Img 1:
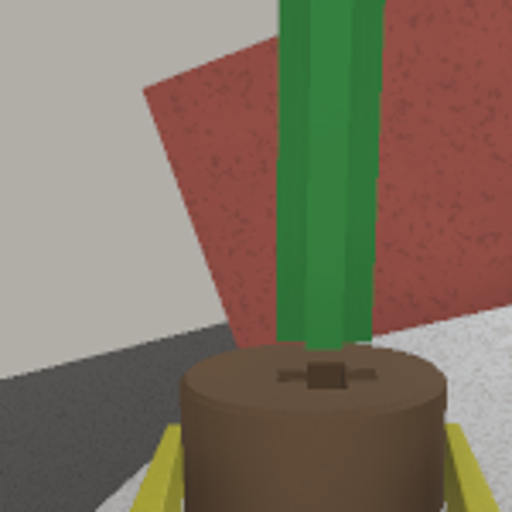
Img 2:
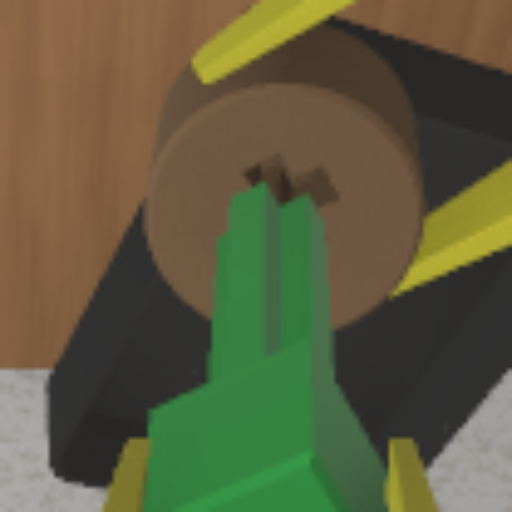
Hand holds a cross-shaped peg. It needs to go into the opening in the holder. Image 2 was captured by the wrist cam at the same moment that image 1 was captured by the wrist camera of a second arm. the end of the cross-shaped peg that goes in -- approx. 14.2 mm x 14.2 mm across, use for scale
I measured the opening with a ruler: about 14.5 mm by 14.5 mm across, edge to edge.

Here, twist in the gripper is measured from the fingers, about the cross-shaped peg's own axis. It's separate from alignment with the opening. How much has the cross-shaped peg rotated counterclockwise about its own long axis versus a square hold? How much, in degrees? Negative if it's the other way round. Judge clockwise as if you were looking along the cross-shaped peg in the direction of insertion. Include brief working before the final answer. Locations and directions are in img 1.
Across its tip, its midline runs from (276, 336) to (370, 337)
Square in the fingers, that would run from (282, 330) to (366, 343)
So it's rolled about 28° counterclockwise
Answer: 28
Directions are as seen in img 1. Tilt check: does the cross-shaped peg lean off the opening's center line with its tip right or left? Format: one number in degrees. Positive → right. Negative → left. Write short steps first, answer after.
Tip at (323, 336)
30 mm back along its center line: (328, 131)
If it were straight, that would be at (323, 131)
The difference has a component of 5.2 px right
At about 7.07 px/mm, that's 5.2 / 7.07 = 0.7 mm
Its back end leans asin(0.7 / 30) = 1° that way, so its tip points left
Answer: -1
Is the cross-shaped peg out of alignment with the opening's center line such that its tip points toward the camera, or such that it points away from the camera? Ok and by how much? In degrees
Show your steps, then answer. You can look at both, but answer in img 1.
If it were straight, the cross-shaped peg would be seen about 76° from end-on
It's seen about 74° from end-on
Its back end leans 76 - 74 = 2° toward the camera, so its tip points away from the camera
Answer: 2° away
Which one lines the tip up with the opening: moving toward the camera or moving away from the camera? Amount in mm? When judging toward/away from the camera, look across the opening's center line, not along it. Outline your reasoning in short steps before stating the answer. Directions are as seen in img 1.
Img 1: tip at (323, 336), opening at (325, 375)
Img 2: tip at (271, 230), opening at (285, 205)
Let g be the gap along the axis, d the offset away from img 1's camera, and s the offset to the right in img 1
s ≈ -0.3 mm
In img 1 it looks 5.8 mm out along the axis: 0.96 g + 0.27 d = 5.8
In img 2 it looks -1.9 mm across the axis (right is positive): -0.88 d - 0.48 s = -1.9
Solving: g = 5.4 mm, d = 2.3 mm
Answer: 2.3 mm toward
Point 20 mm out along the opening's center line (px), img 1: (325, 241)
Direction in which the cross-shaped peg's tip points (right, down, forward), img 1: [0.00, 0.93, 0.37]
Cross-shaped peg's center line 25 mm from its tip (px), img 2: (271, 313)
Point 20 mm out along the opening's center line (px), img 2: (283, 271)
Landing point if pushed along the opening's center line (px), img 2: (272, 214)
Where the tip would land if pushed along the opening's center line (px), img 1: (323, 371)
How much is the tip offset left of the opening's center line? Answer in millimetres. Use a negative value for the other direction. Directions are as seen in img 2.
1.9
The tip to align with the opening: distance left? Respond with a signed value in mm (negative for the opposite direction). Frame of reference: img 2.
-1.9
